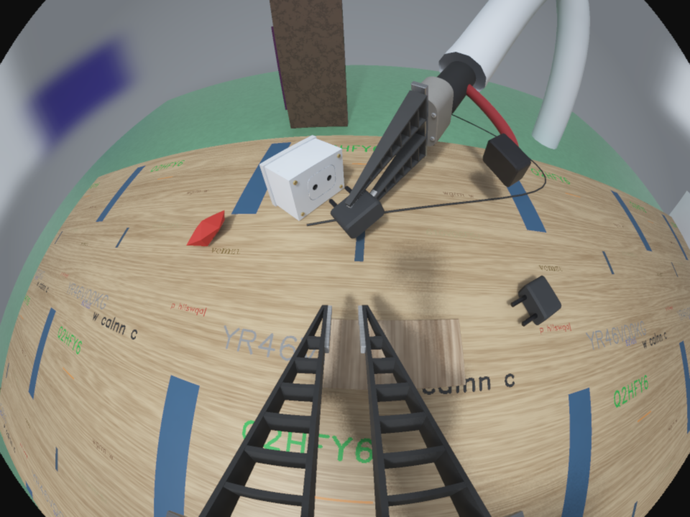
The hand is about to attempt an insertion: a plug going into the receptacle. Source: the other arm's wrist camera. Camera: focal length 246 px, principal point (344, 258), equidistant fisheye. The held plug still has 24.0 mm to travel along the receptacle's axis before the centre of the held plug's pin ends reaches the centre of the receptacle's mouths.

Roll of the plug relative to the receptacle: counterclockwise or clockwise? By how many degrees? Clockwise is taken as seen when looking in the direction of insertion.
Counterclockwise, 21°
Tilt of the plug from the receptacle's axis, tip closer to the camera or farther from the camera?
Farther
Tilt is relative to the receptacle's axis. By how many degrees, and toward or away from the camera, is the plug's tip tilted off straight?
16 degrees, away from the camera.
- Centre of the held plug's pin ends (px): (338, 194)
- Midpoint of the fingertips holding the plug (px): (351, 213)
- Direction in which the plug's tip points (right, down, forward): [-0.49, -0.64, 0.60]
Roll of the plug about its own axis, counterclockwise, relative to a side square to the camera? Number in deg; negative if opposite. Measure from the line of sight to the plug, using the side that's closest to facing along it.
-8
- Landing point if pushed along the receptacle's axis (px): (320, 184)
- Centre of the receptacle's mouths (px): (322, 182)
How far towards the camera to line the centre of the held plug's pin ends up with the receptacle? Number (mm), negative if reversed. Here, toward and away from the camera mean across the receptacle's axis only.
-1
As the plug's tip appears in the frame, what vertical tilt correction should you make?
Tip tilted down
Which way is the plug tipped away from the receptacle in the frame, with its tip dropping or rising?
rising
